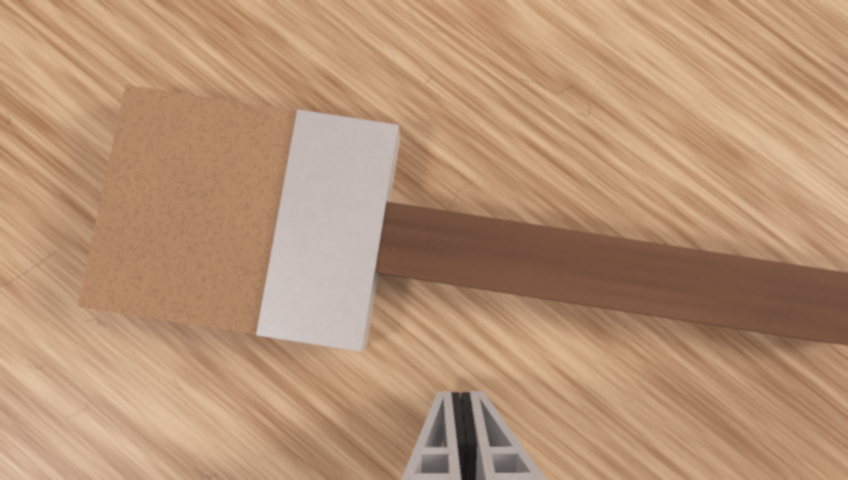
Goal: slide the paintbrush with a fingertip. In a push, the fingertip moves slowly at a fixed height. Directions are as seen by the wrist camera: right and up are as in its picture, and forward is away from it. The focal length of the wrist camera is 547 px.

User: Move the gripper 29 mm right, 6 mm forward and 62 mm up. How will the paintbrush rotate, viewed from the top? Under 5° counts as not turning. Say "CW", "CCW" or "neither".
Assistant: CCW

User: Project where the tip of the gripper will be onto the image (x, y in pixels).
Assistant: (566, 171)

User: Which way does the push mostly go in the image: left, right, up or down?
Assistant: up
